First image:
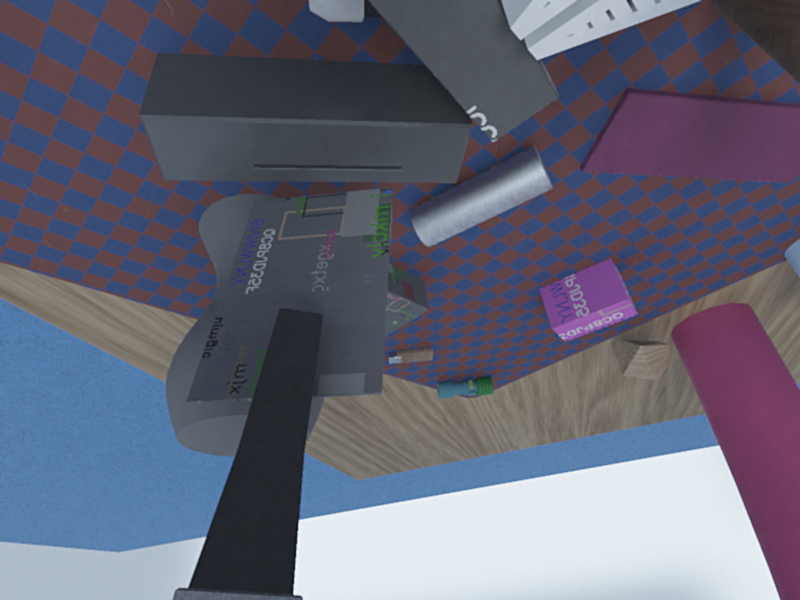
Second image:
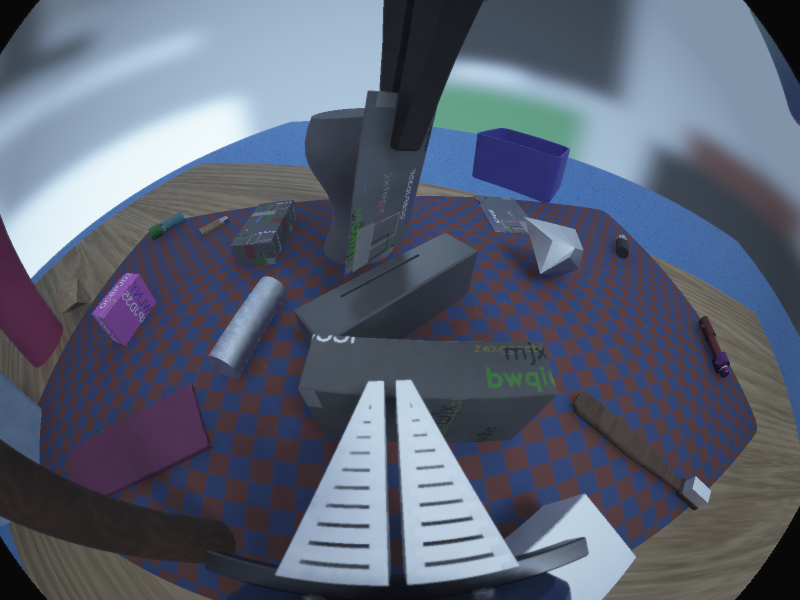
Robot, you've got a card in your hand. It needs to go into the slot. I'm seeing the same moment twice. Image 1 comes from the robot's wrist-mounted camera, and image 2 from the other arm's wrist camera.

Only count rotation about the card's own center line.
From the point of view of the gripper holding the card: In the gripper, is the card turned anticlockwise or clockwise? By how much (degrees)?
20° anticlockwise

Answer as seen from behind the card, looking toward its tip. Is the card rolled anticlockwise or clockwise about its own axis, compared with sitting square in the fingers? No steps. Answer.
anticlockwise

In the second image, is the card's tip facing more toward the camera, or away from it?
away

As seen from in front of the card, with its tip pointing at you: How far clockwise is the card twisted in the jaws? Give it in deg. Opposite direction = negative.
20

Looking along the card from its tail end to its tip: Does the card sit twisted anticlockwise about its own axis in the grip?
yes
